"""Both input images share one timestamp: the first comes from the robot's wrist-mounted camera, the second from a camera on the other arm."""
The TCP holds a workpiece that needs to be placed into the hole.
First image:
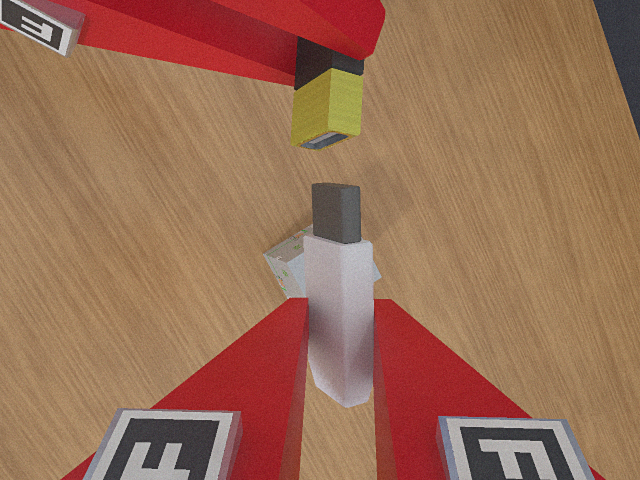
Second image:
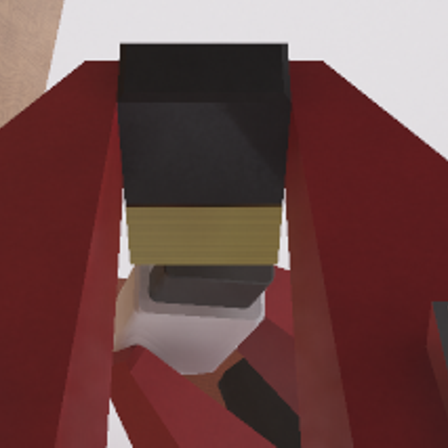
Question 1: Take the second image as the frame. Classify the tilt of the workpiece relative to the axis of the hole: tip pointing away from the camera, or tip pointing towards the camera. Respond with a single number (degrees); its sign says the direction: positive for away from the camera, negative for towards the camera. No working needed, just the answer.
-13
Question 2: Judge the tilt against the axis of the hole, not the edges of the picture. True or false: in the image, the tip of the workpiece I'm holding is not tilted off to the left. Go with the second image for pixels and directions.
True
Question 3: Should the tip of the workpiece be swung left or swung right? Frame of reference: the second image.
It should be swung left.
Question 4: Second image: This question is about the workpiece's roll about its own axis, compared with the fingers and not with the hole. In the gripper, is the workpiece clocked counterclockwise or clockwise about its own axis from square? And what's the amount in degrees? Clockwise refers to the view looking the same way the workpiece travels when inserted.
32° clockwise
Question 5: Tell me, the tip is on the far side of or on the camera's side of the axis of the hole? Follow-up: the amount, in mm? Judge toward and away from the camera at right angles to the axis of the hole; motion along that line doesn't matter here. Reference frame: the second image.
2.4 mm to the far side
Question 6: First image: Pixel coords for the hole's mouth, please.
(323, 141)
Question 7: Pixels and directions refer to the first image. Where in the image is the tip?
(334, 184)
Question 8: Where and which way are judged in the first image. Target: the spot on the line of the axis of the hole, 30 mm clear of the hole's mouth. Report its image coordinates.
(314, 278)
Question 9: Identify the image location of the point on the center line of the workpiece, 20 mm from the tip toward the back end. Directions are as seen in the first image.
(337, 274)
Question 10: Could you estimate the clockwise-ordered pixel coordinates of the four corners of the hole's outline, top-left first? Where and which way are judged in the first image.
(298, 145), (330, 131), (351, 135), (317, 149)
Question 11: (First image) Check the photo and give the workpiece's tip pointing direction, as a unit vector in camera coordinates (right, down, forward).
[-0.04, -0.98, -0.19]
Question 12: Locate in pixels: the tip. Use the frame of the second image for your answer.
(219, 262)
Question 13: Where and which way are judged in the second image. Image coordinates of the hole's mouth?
(204, 238)
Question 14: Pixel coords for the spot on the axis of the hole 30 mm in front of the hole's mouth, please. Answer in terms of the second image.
(204, 354)
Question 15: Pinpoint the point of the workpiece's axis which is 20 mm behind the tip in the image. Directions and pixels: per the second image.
(188, 304)
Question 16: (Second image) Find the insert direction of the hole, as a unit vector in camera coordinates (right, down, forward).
[0.00, -0.71, -0.70]
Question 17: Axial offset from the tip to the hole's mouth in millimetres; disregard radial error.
9.7 mm
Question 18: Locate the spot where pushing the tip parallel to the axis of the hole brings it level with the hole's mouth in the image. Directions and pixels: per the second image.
(220, 221)
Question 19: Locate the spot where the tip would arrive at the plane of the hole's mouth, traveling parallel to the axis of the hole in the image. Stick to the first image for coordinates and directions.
(337, 141)
